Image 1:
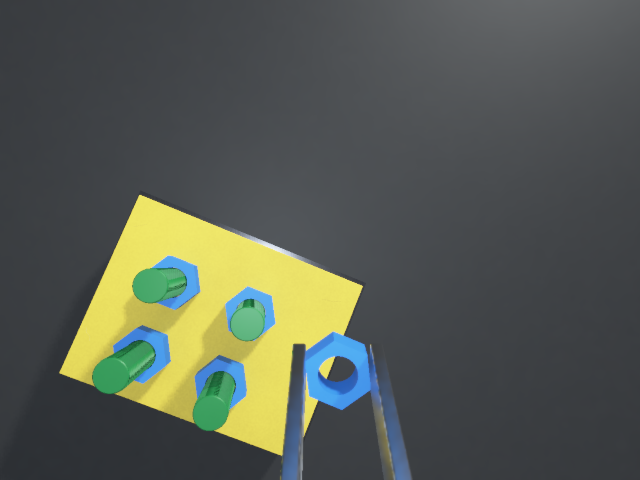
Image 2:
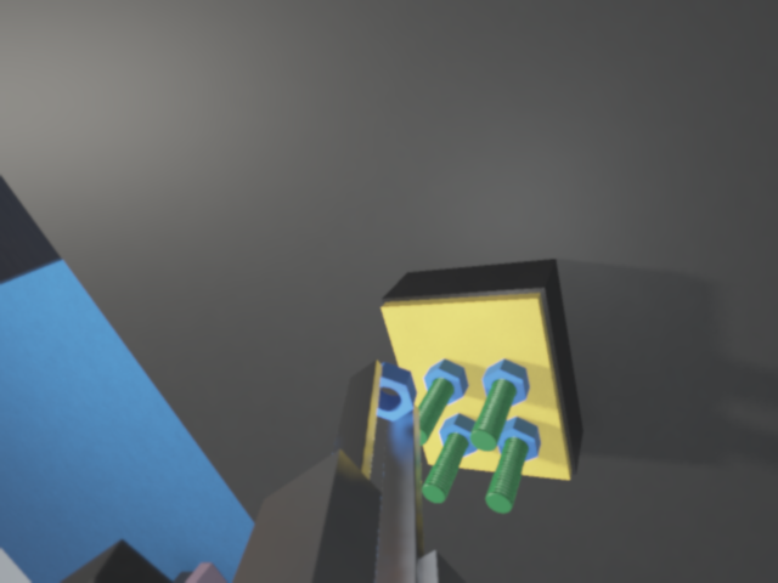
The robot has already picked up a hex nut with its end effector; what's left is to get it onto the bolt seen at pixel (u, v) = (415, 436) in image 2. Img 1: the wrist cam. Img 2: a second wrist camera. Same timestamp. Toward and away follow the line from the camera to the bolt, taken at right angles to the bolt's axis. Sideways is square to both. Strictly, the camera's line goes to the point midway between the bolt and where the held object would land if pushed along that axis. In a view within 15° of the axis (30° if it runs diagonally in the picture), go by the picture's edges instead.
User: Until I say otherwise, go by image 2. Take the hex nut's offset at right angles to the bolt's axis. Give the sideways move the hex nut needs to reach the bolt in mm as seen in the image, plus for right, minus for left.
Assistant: +16.8 mm
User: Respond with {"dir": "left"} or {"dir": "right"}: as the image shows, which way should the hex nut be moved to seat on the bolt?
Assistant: {"dir": "right"}
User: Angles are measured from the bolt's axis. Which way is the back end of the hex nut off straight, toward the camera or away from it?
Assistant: Toward the camera, by 6°.
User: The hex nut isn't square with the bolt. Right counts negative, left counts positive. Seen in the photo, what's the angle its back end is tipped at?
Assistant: -10°
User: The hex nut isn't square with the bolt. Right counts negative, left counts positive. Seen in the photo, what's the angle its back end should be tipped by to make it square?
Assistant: 10°
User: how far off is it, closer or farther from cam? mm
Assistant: closer, 20.7 mm
